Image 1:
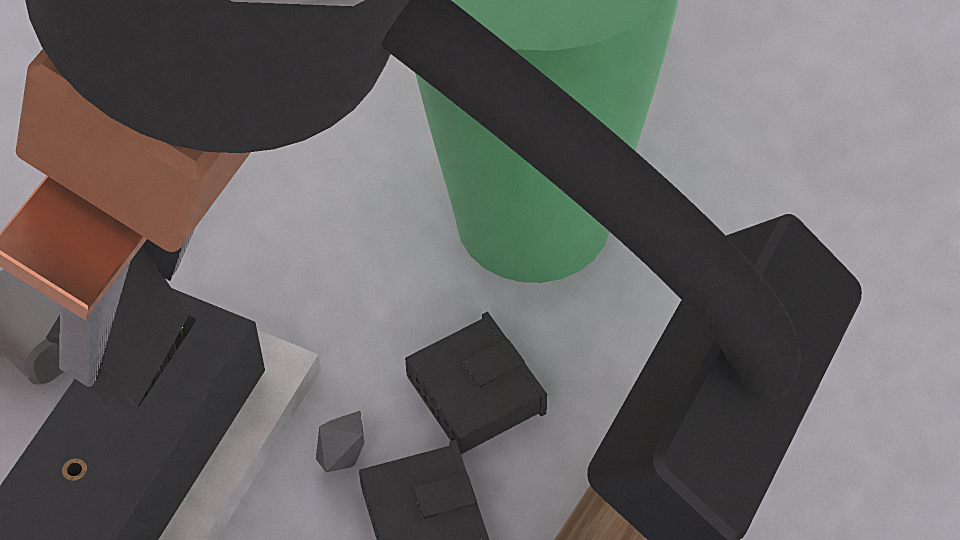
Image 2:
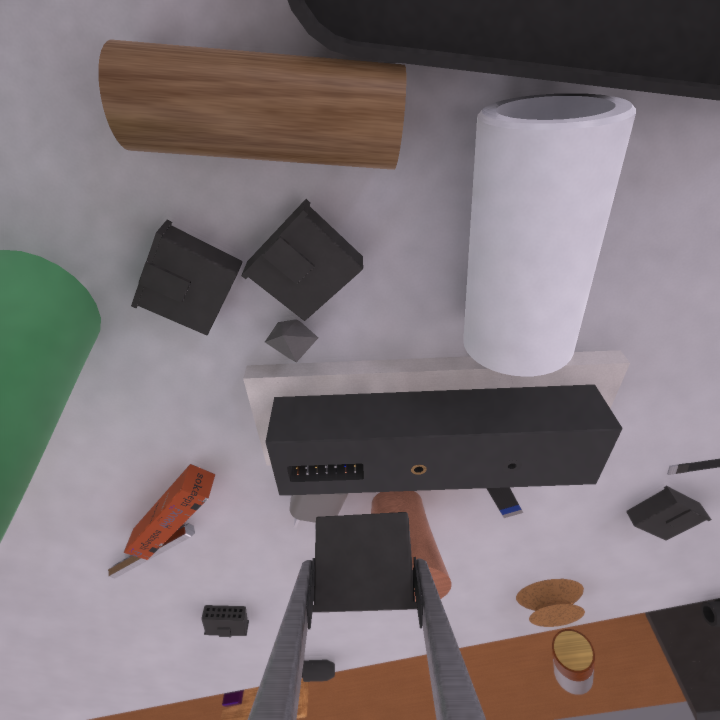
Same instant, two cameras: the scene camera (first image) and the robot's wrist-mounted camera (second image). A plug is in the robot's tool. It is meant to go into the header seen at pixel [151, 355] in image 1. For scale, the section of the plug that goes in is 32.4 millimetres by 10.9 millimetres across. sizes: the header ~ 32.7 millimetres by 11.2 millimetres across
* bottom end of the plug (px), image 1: [147, 359]
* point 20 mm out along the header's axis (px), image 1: [139, 316]
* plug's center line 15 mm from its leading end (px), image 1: [121, 322]
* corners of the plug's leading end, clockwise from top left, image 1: [158, 311], [190, 313], [136, 410], [103, 406]
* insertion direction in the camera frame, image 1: [0.01, 0.57, 0.82]
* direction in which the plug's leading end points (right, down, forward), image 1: [0.33, 0.66, 0.68]
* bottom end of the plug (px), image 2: [362, 517]
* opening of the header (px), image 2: [326, 473]
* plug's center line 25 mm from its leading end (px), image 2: [365, 595]
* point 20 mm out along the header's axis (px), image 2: [323, 514]
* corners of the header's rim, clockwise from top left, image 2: [286, 466], [363, 463], [364, 479], [290, 482]
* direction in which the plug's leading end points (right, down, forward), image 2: [-0.03, -0.86, 0.50]
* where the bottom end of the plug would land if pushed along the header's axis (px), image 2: [361, 450]
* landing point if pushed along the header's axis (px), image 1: [165, 418]
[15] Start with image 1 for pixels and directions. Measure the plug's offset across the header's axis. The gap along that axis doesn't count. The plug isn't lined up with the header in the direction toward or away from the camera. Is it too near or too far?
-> Too near
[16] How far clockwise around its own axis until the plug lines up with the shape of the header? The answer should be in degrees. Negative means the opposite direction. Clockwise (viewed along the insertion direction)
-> 6
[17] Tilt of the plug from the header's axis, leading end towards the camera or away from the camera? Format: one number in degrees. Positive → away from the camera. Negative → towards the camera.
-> -15
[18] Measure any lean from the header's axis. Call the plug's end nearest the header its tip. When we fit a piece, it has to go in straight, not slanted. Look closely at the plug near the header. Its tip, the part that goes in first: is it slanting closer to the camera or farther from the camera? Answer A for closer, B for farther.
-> A
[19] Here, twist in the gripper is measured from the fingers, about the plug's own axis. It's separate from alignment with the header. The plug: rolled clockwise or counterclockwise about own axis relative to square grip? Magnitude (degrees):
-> counterclockwise, 7°
